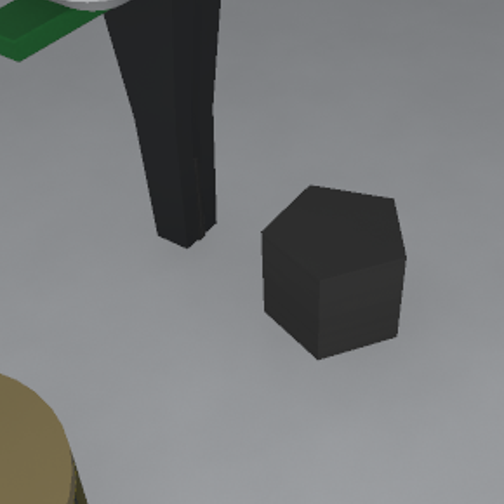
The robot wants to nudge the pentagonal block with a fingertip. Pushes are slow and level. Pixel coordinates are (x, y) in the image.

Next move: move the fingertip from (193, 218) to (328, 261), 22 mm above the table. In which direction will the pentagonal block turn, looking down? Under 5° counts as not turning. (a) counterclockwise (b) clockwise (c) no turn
c
